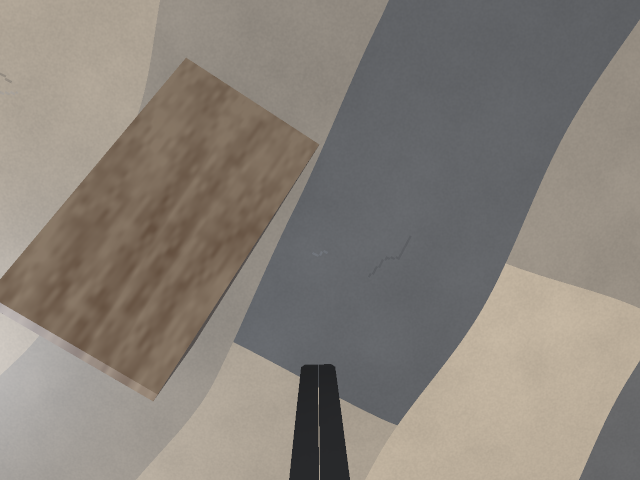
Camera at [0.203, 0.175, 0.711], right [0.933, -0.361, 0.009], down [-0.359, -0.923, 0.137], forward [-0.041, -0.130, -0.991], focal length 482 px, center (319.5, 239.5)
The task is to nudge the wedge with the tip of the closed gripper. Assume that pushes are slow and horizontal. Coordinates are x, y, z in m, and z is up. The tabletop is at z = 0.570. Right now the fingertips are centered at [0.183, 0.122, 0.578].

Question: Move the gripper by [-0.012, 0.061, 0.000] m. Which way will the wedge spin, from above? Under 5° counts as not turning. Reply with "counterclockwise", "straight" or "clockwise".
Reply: counterclockwise

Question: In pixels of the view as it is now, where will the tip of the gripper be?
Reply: [196, 186]

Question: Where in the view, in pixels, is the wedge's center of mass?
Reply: [160, 243]

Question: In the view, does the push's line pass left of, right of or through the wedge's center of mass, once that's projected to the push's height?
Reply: Right of it
